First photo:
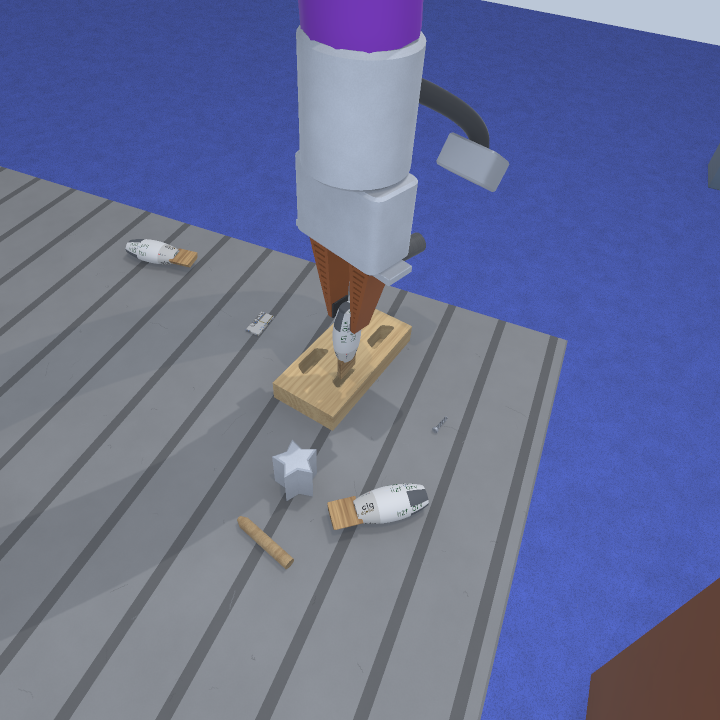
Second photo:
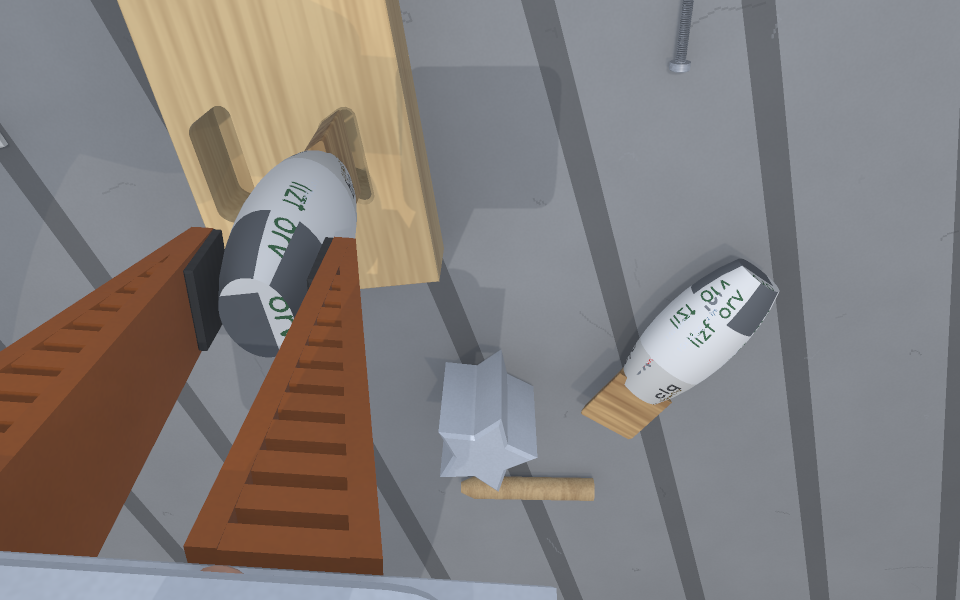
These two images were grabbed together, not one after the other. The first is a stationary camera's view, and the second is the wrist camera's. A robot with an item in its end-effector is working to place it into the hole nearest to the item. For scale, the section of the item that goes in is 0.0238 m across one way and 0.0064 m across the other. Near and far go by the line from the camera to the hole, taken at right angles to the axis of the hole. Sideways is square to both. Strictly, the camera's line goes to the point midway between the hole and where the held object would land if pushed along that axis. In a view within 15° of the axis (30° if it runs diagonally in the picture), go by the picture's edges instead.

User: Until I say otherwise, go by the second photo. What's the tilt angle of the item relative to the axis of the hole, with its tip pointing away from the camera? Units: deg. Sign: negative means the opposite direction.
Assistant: 0.0
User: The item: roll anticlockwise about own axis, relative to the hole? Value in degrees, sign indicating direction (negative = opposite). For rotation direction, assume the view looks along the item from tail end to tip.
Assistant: +0.1
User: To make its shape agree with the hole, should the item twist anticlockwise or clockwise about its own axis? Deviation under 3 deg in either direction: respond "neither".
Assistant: neither
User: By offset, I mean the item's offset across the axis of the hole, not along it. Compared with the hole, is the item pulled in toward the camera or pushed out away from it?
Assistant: Pulled in
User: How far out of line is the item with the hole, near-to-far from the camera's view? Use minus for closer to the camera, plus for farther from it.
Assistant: -3.0 mm
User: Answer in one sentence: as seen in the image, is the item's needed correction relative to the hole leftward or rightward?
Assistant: Its needed correction is rightward.
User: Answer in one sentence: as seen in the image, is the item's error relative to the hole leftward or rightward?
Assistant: Its error is leftward.
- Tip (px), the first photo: (345, 370)
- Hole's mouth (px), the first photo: (342, 375)
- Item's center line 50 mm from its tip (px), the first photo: (347, 331)
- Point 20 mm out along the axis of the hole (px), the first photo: (343, 361)
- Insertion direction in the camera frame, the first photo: [-0.06, 0.67, 0.74]
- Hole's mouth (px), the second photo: (345, 158)
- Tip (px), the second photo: (340, 153)
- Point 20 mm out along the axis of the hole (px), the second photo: (330, 189)
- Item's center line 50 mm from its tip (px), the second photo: (294, 244)
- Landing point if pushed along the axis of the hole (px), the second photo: (343, 146)
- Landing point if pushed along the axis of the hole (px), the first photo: (345, 373)
